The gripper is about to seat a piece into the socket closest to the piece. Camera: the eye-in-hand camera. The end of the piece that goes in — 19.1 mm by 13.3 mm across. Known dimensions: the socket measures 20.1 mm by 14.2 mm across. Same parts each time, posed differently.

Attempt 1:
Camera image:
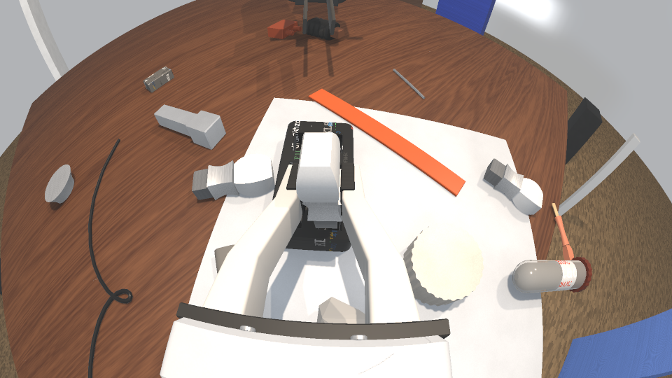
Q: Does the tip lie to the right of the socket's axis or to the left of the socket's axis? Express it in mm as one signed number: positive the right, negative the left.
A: -1.6
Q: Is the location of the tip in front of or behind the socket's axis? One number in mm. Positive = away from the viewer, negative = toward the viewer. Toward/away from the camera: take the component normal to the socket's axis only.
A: -1.9
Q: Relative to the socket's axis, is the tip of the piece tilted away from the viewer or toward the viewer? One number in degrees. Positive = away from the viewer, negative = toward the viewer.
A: 3
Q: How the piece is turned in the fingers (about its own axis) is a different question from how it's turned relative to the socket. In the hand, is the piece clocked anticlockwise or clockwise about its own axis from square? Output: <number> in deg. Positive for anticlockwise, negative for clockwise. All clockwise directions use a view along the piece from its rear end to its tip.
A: 0
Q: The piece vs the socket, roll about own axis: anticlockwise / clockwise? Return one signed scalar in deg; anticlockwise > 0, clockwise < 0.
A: 0
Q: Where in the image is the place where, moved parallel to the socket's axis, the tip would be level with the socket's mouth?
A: (327, 217)
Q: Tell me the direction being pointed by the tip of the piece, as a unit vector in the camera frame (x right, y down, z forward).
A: [0.04, 0.51, 0.86]

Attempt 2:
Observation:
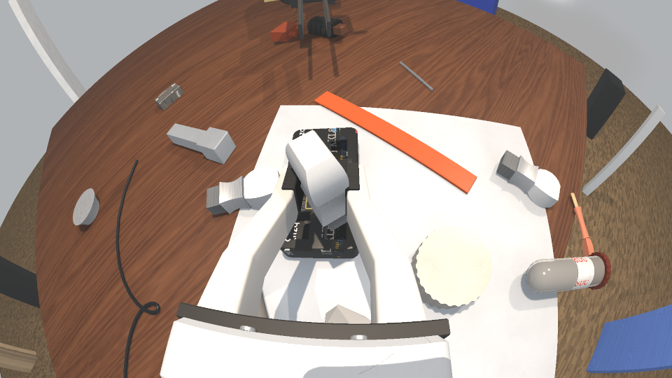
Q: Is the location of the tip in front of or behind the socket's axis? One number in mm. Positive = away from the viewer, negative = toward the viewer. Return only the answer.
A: 2.2
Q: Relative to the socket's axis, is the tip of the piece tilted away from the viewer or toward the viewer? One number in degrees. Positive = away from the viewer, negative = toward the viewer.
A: -1
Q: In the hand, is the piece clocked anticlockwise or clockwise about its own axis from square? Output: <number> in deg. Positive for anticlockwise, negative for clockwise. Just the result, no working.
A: 32
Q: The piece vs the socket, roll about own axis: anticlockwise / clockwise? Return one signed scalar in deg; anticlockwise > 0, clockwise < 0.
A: 32
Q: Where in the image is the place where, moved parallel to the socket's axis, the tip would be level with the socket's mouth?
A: (334, 221)
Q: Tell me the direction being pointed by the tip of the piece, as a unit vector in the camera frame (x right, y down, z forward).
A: [0.14, 0.51, 0.85]

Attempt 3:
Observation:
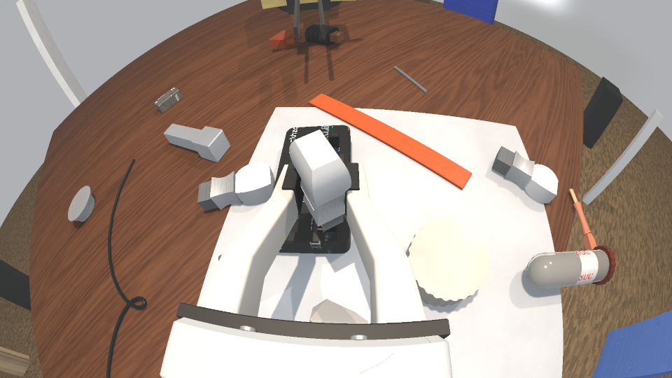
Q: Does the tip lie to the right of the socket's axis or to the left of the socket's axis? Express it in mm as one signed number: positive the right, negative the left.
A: 1.7
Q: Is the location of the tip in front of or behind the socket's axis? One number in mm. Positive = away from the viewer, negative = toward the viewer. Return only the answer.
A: -1.0
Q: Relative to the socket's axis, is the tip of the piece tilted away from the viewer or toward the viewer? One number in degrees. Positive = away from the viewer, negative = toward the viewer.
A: 4
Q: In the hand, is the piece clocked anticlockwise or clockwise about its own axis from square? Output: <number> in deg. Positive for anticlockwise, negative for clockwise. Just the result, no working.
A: 30
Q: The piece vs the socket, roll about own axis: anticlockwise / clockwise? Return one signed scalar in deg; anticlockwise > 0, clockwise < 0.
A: 30
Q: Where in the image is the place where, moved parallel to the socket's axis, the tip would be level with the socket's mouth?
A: (327, 218)
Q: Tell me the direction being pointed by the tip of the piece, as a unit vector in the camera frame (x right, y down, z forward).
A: [0.04, 0.51, 0.86]
